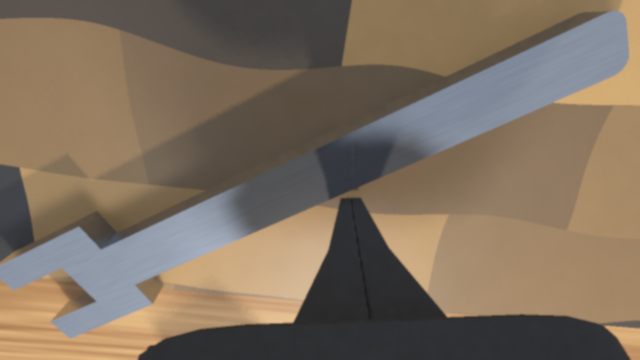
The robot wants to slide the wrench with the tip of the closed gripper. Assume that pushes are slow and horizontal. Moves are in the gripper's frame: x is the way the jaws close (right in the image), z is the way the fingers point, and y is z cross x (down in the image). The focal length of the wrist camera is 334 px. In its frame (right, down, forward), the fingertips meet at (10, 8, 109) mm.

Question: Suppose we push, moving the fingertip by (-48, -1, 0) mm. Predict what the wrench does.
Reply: It slides along with almost no turn.

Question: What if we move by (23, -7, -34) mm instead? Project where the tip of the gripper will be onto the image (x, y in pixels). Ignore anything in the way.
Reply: (461, 289)

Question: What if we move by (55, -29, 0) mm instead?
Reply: (561, 128)
